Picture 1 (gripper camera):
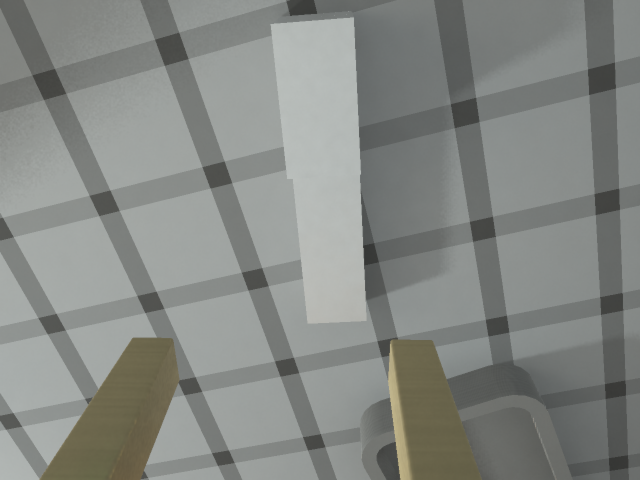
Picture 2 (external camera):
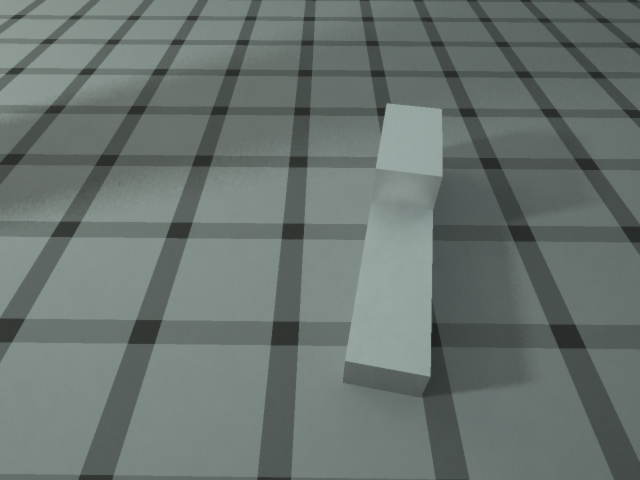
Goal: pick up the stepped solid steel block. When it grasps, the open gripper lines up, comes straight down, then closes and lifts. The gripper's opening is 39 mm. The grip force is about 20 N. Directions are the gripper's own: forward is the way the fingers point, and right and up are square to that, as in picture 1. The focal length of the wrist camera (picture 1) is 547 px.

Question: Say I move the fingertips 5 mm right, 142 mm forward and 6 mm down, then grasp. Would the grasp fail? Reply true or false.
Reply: false

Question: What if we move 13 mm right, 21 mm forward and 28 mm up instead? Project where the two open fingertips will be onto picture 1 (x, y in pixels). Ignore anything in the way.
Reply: (253, 179) and (455, 179)

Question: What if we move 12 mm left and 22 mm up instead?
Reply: (91, 254) and (324, 254)

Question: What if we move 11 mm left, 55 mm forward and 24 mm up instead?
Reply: (180, 150) and (332, 149)

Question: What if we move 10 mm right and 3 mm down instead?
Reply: (233, 374) and (444, 376)

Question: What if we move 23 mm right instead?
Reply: (301, 361) and (517, 363)

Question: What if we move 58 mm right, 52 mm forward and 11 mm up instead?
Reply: (448, 198) and (602, 198)

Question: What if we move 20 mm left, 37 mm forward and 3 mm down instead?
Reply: (140, 275) and (296, 275)

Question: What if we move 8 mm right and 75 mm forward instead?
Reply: (267, 205) and (395, 205)
